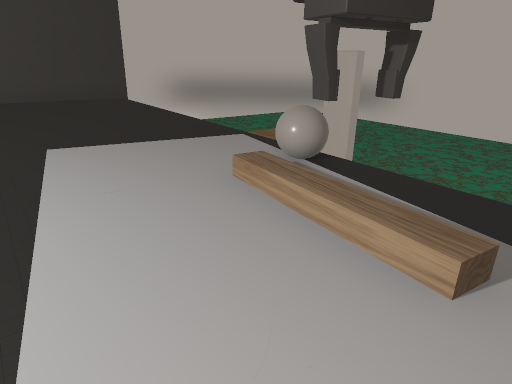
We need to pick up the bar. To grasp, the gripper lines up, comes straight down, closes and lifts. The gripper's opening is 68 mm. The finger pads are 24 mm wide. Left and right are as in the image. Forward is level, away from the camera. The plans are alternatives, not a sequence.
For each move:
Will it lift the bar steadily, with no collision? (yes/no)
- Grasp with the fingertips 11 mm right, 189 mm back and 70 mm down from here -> yes
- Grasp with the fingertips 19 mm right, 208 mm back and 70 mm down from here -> no
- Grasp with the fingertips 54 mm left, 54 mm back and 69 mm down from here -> yes
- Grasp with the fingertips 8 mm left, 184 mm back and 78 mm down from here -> no
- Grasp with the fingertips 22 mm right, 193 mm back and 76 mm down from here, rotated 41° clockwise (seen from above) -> no
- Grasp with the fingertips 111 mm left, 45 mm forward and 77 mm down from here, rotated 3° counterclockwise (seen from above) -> no
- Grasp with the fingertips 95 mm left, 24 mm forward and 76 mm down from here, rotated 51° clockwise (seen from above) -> no
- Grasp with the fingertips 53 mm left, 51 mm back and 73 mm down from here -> yes
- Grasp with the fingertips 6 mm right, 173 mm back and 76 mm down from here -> yes
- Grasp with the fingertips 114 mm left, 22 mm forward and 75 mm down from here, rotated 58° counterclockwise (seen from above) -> no
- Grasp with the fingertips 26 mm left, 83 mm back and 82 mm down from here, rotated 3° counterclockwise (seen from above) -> yes
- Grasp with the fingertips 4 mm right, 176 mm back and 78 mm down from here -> yes
